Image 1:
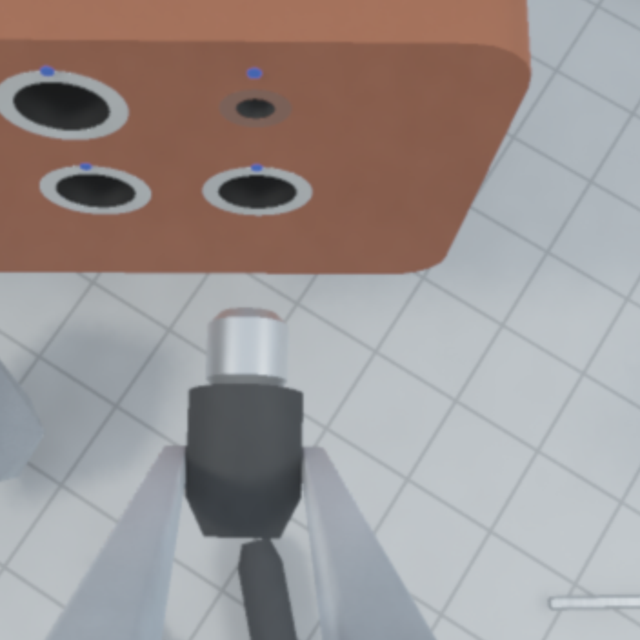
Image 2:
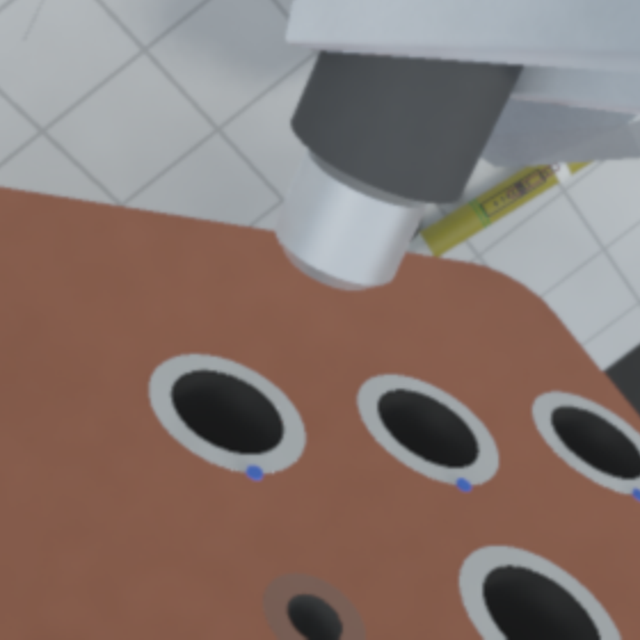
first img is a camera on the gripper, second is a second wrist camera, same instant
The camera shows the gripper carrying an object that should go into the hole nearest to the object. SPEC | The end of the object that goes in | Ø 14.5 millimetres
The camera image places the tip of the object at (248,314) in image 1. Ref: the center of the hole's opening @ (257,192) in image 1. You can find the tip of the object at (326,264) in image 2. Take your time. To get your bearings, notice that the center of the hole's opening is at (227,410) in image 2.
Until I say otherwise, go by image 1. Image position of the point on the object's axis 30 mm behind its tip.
(243,484)
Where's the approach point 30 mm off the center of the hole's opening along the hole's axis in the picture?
(256,348)
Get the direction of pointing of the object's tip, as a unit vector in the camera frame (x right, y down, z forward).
[0.02, -0.99, 0.14]
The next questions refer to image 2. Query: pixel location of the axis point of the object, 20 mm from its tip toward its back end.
(398,107)
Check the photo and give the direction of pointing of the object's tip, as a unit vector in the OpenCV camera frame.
[-0.36, 0.88, 0.29]
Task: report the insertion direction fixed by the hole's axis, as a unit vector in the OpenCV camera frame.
[-0.37, 0.85, 0.37]
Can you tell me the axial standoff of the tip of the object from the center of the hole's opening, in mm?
24.6 mm
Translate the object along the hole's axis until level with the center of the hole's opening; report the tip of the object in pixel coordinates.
(245,429)
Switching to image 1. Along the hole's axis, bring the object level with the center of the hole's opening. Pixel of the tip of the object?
(249,185)
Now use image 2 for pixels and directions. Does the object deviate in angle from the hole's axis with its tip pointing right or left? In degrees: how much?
Right, 2°
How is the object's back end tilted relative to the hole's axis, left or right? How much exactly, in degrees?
Left, 2°
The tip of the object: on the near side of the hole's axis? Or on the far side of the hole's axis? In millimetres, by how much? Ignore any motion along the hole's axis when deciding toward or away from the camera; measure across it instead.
Near side, 1.7 mm
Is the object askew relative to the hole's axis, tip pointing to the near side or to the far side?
Near side
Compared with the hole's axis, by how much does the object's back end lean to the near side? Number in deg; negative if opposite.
-4
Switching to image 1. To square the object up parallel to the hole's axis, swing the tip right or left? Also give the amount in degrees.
Left, 1°
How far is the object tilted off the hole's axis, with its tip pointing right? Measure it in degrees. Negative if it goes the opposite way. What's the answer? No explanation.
1
